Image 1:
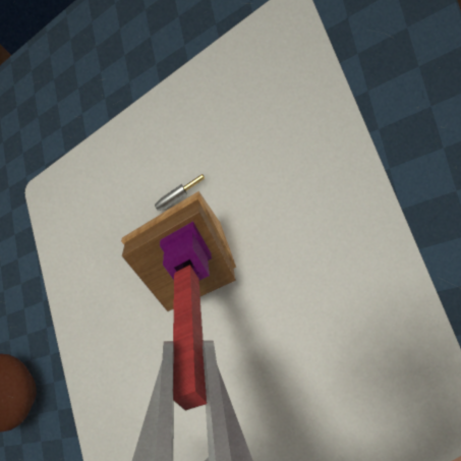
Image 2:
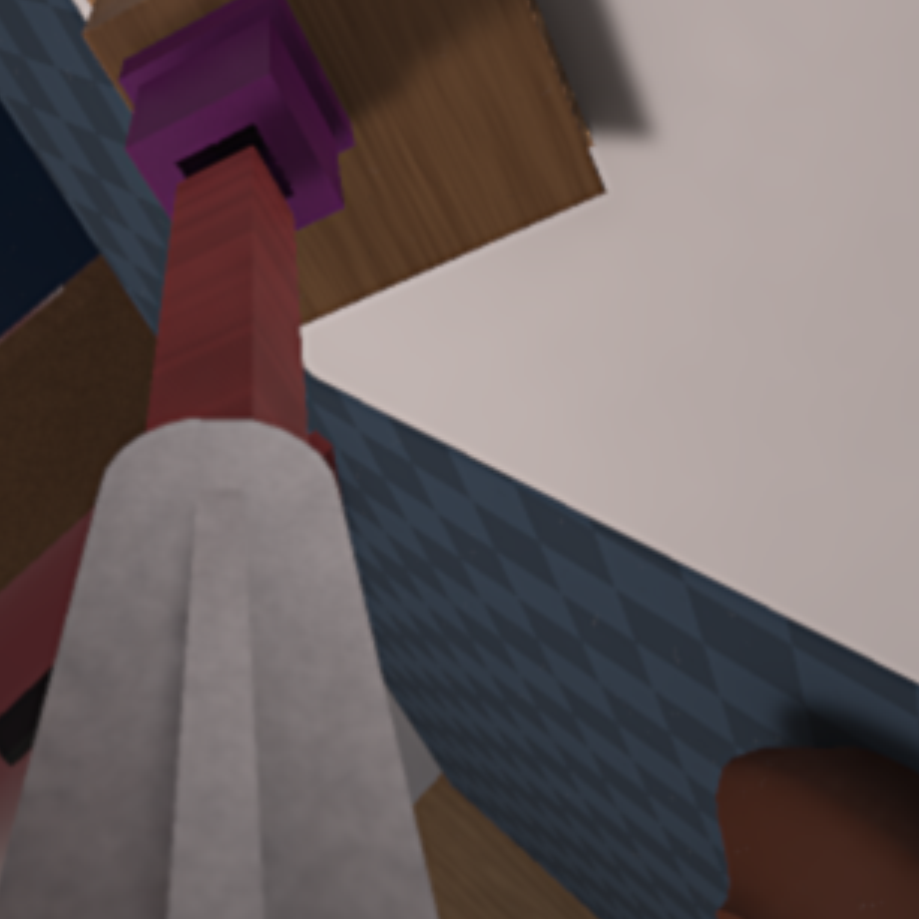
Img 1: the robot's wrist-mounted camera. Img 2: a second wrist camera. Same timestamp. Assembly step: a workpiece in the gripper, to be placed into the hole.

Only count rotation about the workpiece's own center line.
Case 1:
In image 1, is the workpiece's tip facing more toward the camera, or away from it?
away
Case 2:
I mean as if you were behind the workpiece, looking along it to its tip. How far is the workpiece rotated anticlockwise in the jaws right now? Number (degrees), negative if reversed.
30
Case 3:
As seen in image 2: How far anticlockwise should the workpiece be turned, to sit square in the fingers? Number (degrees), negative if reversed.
-30
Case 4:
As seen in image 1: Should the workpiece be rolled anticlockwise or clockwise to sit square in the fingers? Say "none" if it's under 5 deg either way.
clockwise
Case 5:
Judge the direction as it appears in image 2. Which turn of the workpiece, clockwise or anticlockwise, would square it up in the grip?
clockwise
